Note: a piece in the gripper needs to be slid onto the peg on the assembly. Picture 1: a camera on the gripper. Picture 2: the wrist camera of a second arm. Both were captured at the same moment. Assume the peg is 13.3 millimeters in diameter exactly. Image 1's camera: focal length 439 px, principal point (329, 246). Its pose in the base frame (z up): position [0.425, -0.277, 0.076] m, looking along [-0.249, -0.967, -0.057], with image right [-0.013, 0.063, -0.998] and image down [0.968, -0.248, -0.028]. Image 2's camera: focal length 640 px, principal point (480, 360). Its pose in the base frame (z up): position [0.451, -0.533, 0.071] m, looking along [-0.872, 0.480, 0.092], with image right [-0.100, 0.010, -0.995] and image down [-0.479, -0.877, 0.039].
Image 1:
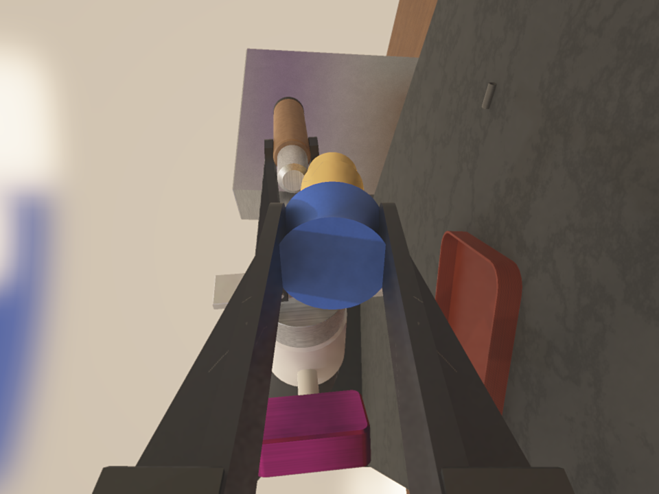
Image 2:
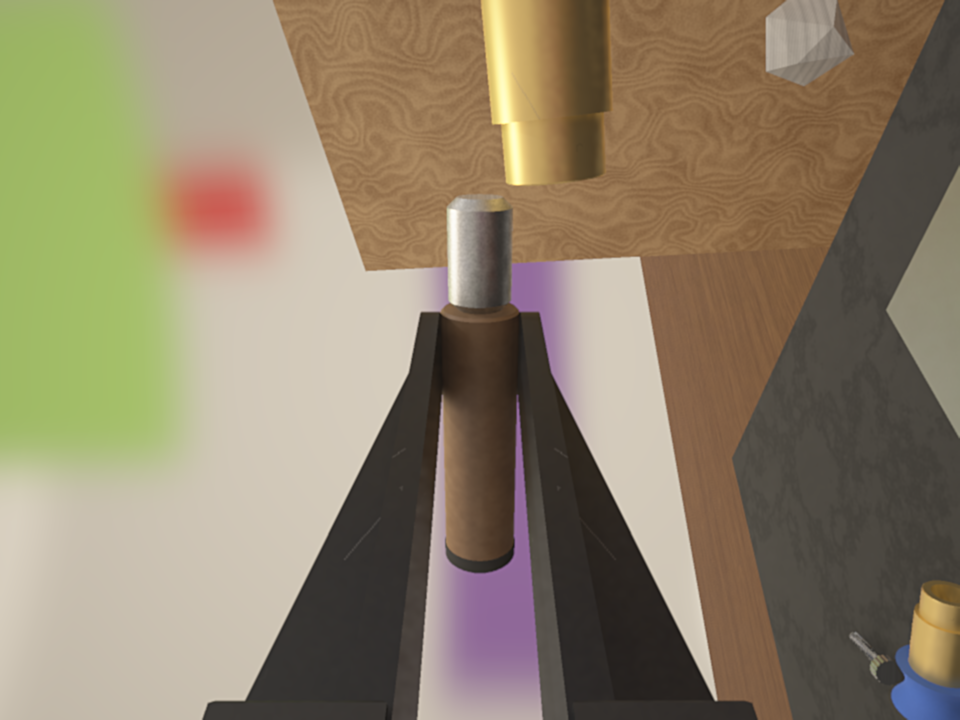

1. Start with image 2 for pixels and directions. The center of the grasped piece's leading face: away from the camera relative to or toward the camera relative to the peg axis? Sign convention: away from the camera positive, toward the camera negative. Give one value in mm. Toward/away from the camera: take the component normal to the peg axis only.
4
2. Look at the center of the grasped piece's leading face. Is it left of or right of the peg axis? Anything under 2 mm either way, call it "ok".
Right
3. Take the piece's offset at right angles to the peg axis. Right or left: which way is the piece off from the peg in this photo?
It's off to the right.
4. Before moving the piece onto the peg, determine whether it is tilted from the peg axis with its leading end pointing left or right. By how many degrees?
Right, 6°
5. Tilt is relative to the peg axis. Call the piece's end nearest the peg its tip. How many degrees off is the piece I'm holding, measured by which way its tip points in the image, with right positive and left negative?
6°
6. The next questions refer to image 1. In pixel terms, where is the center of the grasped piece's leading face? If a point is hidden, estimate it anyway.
(332, 175)
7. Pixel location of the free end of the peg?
(293, 180)
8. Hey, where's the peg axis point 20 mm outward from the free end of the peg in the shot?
(295, 205)
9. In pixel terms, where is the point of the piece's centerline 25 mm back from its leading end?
(332, 207)
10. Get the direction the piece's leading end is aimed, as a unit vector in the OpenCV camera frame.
[0.00, -0.58, 0.82]
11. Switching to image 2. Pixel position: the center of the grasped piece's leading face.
(555, 178)
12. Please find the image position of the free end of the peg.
(480, 196)
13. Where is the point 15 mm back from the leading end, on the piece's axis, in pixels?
(550, 99)
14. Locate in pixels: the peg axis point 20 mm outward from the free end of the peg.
(480, 88)
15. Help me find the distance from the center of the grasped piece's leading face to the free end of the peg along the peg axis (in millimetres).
3 mm
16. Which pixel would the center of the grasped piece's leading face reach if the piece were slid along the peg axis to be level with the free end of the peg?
(554, 195)
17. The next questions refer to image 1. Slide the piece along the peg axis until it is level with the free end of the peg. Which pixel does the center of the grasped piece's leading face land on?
(331, 172)
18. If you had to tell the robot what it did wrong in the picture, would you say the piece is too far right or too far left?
I'd say it's too far right.
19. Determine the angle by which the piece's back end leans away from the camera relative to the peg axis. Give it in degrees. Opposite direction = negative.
-1
